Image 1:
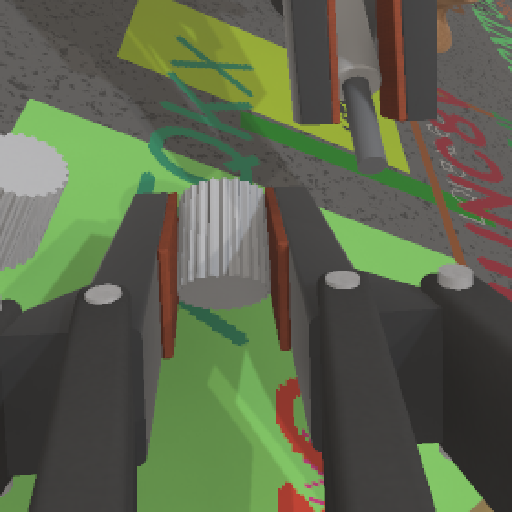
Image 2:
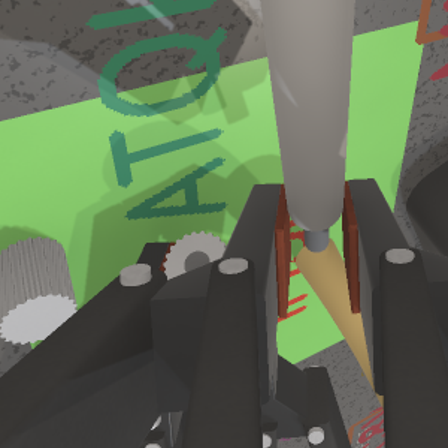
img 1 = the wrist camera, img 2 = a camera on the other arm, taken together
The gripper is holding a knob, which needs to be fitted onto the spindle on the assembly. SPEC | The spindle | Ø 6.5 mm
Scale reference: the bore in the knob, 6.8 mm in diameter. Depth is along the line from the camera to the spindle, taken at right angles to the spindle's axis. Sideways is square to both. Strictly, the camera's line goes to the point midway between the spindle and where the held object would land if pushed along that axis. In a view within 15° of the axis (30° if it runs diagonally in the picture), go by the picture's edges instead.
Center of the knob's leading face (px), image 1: (223, 199)
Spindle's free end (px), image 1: (372, 165)
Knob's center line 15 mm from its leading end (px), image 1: (223, 271)
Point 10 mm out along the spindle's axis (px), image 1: (380, 205)
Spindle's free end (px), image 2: (316, 240)
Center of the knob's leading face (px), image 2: (197, 263)
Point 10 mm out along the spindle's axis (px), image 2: (317, 253)
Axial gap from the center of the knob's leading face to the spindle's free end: 7.6 mm
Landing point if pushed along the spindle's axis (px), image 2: (191, 254)
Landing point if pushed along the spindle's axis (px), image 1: (222, 168)
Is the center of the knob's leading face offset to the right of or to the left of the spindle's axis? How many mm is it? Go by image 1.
Left, 31.8 mm
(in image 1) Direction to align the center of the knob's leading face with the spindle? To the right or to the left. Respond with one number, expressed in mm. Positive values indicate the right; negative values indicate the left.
31.8
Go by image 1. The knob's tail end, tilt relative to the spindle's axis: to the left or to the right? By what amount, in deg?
Left, 2 deg
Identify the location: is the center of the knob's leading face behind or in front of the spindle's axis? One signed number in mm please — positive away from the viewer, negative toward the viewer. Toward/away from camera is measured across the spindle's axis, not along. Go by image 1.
-5.9
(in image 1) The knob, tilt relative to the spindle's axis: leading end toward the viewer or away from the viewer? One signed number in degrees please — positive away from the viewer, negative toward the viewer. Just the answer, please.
-5
